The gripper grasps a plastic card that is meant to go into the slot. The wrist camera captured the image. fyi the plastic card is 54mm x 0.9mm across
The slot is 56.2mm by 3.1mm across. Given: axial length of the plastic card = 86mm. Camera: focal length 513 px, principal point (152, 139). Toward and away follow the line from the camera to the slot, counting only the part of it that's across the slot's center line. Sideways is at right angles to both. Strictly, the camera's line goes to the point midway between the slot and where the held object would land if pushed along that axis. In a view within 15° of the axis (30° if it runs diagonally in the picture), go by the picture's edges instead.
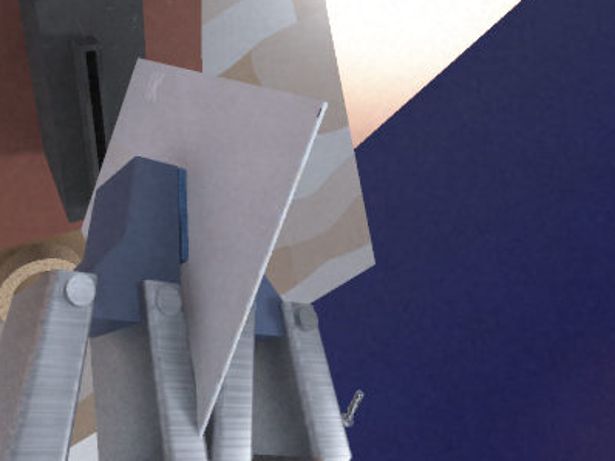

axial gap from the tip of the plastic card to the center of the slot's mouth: 9 mm
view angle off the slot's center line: 28°
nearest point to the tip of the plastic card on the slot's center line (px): (107, 151)
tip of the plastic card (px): (110, 145)
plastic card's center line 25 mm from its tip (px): (134, 168)
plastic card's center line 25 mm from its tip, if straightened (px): (135, 186)
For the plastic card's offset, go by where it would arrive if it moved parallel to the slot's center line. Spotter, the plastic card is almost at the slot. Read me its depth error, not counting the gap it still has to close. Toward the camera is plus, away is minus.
+1 mm
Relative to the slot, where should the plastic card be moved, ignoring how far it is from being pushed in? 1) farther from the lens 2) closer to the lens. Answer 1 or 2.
1
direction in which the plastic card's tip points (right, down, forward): [-0.32, -0.22, 0.92]
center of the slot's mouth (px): (100, 138)
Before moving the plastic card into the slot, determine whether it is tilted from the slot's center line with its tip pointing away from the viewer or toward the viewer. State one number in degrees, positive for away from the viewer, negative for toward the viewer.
11
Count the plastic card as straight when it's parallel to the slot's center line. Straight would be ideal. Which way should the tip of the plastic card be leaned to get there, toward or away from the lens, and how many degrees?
Toward the lens, 11°
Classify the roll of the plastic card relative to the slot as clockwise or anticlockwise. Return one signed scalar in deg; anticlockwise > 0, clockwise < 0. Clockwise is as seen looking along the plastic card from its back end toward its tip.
-27
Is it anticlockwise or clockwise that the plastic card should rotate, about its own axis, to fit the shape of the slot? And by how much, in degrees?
anticlockwise, 27°
